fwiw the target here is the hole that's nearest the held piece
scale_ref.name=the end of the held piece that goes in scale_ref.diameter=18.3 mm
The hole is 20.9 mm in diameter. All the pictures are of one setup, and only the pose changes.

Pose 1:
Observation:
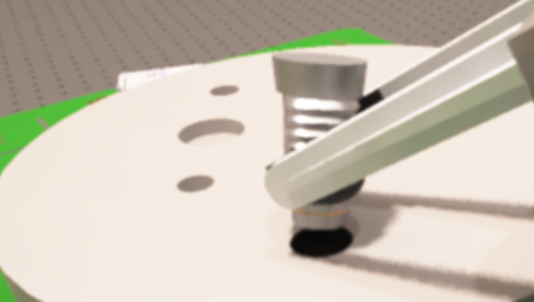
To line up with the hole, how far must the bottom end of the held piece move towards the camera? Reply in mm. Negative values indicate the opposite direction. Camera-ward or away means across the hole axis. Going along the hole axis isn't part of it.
3.6

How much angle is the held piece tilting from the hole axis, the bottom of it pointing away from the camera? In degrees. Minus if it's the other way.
-11

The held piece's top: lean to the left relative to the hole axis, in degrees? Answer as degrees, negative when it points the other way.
-8

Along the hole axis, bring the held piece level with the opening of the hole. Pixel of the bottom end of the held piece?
(321, 234)

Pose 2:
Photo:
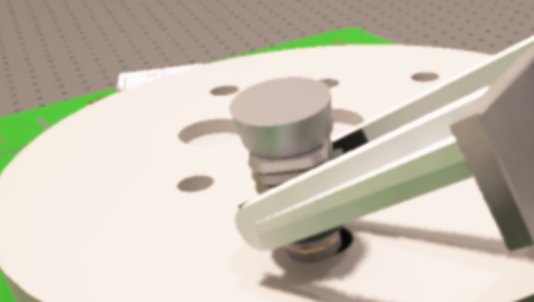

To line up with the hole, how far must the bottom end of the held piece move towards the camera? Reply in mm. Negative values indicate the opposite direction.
-5.2

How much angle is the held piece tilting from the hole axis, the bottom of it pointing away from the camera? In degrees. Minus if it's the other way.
5

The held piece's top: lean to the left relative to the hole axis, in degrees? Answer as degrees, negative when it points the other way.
3

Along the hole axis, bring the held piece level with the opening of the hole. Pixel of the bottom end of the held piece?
(313, 249)

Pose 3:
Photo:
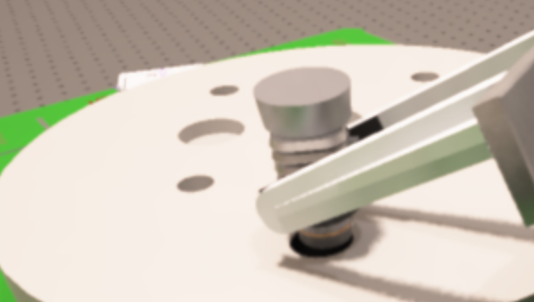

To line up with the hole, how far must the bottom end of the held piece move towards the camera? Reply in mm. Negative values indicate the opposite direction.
3.0

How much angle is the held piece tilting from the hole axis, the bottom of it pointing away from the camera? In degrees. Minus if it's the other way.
2

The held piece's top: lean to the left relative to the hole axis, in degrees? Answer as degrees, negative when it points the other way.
2

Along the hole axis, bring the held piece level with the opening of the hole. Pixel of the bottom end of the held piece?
(327, 235)

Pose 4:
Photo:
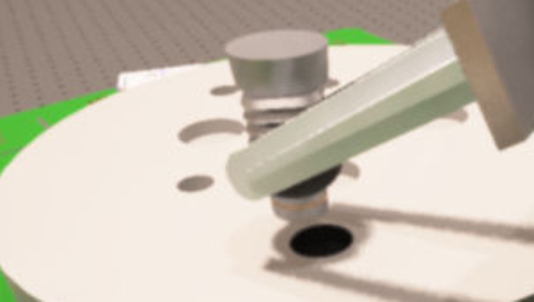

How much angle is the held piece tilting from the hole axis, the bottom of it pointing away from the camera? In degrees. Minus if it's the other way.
-2

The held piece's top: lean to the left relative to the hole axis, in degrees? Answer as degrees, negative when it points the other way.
-1

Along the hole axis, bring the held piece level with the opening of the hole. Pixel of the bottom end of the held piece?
(306, 241)

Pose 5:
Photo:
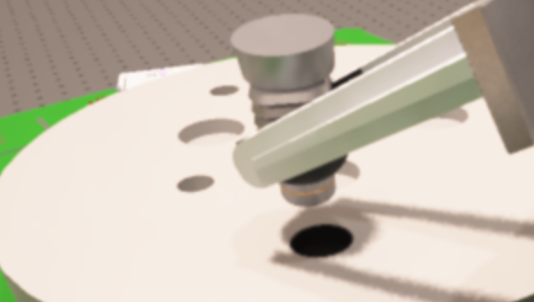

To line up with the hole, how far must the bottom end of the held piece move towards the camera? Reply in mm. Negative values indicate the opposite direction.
7.1

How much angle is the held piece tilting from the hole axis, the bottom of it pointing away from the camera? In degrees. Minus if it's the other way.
5

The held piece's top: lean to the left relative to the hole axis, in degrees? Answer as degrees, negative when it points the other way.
1

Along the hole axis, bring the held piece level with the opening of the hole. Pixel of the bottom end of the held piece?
(314, 230)

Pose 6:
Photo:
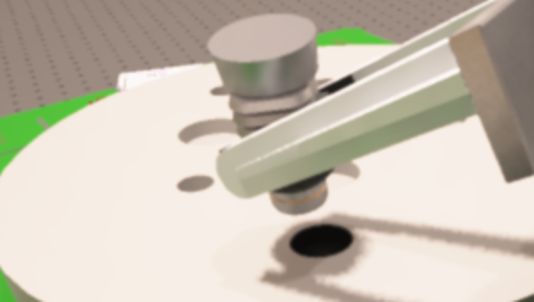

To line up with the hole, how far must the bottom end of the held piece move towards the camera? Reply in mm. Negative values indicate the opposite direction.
-2.7

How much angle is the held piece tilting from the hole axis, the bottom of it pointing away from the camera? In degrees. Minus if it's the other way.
6

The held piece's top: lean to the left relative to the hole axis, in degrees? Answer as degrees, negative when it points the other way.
4

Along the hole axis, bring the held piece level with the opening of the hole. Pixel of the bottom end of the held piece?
(307, 246)
